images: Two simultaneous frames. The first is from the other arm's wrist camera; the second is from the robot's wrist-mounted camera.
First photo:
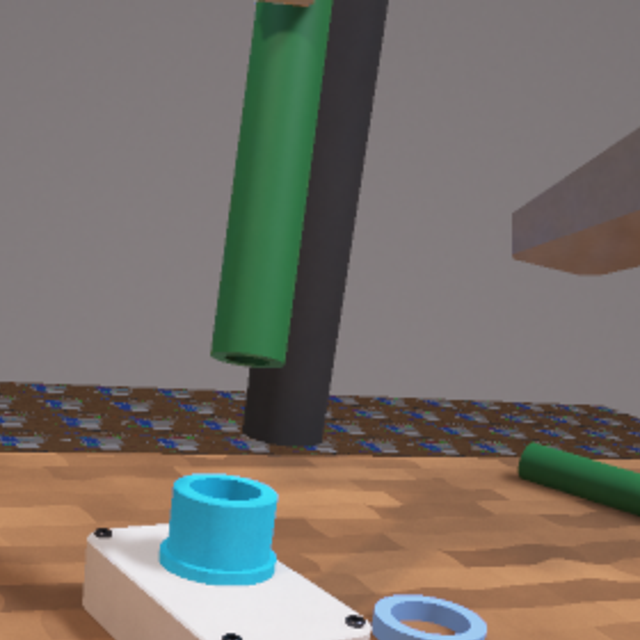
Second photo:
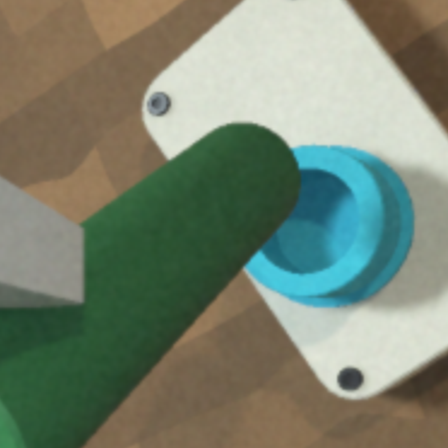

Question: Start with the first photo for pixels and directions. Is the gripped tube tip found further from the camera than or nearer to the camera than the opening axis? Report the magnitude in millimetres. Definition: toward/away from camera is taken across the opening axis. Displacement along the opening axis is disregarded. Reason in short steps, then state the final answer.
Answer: The first photo: tip at (247, 360), opening at (226, 488)
The second photo: tip at (241, 181), opening at (305, 221)
Let g be the gap along the axis, d the offset away from the first photo's camera, and s the offset to the right in the first photo
s ≈ 1.5 mm
In the first photo it looks 33.1 mm out along the axis: 0.96 g + 0.29 d = 33.1
In the second photo it looks -3.4 mm across the axis (down is positive): 0.94 d + 0.34 s = -3.4
Solving: g = 35.7 mm, d = -4.2 mm
=> 4.2 mm nearer

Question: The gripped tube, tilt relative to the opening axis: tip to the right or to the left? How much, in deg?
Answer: 1 degree left

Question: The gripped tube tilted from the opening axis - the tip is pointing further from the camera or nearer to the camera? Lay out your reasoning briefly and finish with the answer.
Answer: If it were straight, the gripped tube would be seen about 81° from end-on
It's seen about 100° from end-on
Its back end leans 100 - 81 = 19° further from the camera, so its tip points nearer to the camera
=> nearer

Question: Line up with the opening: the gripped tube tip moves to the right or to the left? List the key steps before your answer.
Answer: Tip at (247, 360), opening at (226, 488)
Gap along the axis ≈ 35.8 mm
Pushed straight in, it lands at (231, 494)
Its miss has a component of 5.7 px to the right
Scale that way ≈ 3.73 px/mm
Offset = 5.7 / 3.73 = 1.5 mm
=> left
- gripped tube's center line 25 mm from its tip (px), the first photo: (260, 262)
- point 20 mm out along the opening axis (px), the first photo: (234, 416)
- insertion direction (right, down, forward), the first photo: [-0.12, 0.93, 0.34]
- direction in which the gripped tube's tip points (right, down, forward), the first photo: [-0.13, 0.99, 0.01]
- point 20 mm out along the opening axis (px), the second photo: (277, 214)
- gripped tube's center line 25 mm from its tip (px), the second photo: (193, 224)
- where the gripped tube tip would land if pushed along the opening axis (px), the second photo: (296, 199)

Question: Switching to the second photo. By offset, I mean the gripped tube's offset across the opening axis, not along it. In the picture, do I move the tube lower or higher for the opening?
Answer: Move it lower in the picture.

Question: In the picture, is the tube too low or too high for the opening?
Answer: It's too high in the picture.
